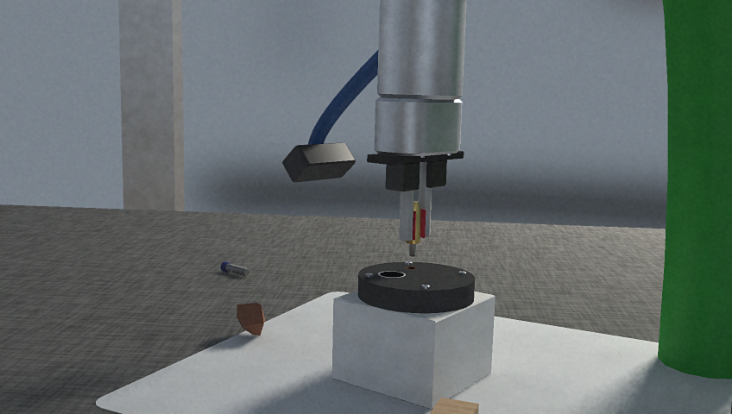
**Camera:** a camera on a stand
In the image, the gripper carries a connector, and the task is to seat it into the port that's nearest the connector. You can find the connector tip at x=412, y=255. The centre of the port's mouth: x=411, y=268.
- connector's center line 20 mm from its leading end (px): x=413, y=231
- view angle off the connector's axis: 77°
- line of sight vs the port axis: 77°
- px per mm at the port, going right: 1.2
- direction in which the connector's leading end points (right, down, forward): [-0.01, 0.99, 0.16]
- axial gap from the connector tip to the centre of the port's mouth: 10.1 mm
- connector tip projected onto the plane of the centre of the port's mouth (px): x=412, y=268
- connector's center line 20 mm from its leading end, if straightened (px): x=413, y=231
